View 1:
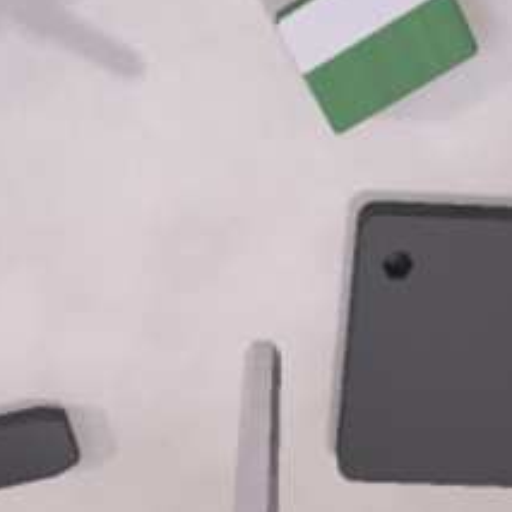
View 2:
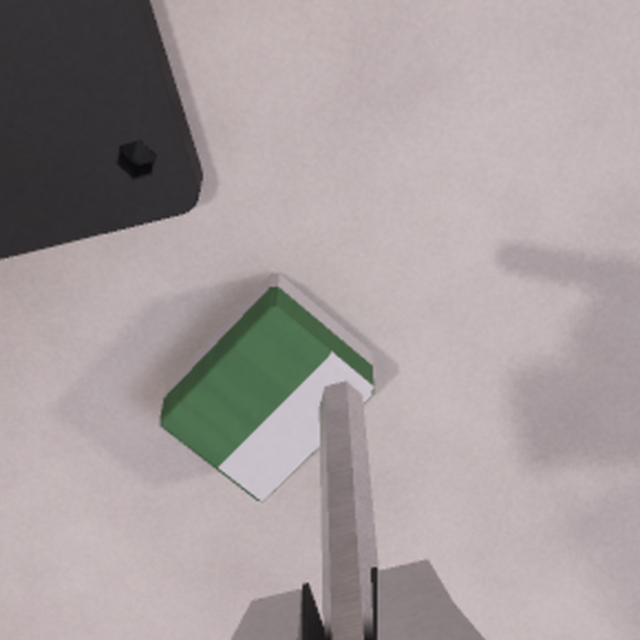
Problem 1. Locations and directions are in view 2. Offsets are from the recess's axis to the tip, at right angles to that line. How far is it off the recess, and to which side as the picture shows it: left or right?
34.5 mm to the right
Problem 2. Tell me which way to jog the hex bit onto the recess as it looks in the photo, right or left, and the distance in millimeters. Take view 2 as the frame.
Left, 34.5 millimeters
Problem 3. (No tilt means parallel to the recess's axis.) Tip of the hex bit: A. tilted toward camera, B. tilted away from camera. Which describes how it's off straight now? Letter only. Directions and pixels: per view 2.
B
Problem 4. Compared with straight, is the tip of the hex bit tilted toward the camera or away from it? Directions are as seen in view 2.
The tip is tilted 6° away from the camera.
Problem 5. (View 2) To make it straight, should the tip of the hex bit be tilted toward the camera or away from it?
The tip should be tilted 6° toward the camera.
